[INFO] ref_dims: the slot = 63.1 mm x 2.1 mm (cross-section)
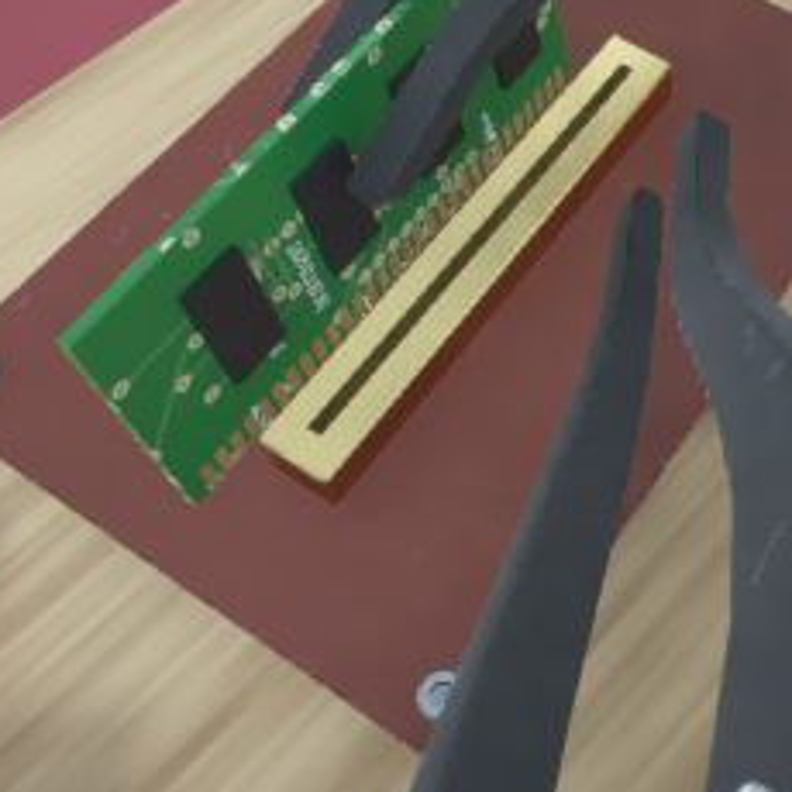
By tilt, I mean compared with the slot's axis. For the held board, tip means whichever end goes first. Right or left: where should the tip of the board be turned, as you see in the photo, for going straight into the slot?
left
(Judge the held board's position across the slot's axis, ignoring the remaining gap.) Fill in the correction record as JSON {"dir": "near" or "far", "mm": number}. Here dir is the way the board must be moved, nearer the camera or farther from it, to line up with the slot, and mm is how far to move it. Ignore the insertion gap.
{"dir": "far", "mm": 12.0}
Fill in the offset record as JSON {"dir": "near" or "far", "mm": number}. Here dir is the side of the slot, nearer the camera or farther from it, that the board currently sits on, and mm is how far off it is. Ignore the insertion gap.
{"dir": "near", "mm": 12.0}
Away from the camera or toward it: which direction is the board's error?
Toward the camera.
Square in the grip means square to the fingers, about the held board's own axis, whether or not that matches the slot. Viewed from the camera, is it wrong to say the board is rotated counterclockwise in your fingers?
No
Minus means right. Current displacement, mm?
10.4 mm
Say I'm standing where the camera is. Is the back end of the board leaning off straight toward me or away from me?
Away
